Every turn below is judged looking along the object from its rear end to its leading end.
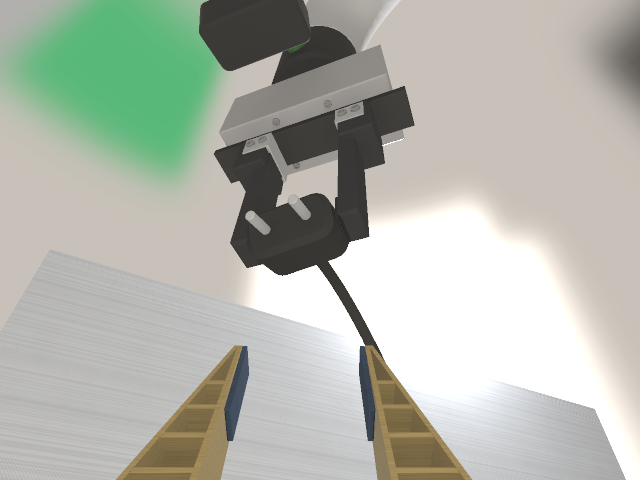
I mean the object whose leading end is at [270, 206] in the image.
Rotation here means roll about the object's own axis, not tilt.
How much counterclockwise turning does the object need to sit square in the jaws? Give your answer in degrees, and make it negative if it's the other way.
5
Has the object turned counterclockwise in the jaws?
No
